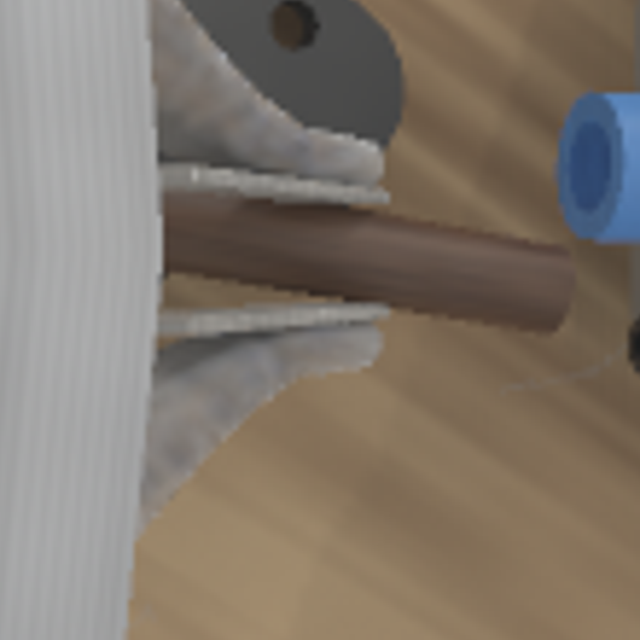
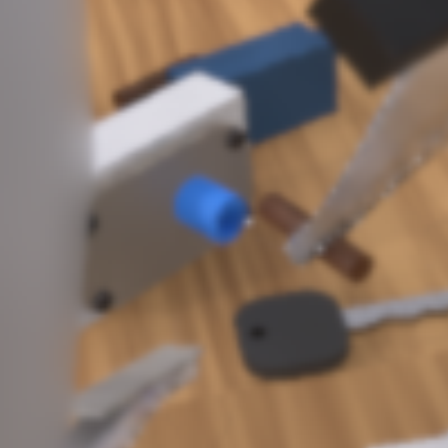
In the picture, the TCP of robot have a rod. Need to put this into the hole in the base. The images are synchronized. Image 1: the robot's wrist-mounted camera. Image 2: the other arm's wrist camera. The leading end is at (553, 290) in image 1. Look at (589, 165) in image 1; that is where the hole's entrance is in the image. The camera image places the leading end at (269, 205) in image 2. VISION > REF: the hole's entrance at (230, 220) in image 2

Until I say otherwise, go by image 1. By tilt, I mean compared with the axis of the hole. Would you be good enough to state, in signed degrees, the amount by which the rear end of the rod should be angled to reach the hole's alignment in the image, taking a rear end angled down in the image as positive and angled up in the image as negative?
+8°
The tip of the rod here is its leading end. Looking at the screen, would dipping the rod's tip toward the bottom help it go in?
No
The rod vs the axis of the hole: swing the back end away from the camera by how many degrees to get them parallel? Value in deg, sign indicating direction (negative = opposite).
1
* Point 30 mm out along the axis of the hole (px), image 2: (332, 275)
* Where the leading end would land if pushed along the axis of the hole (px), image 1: (588, 290)
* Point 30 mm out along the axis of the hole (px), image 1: (197, 149)
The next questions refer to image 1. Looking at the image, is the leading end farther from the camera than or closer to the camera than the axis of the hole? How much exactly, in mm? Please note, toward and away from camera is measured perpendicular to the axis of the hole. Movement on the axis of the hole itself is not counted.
0 mm
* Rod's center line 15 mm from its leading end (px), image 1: (365, 257)
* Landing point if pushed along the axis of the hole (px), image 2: (260, 200)
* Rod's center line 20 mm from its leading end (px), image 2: (327, 245)
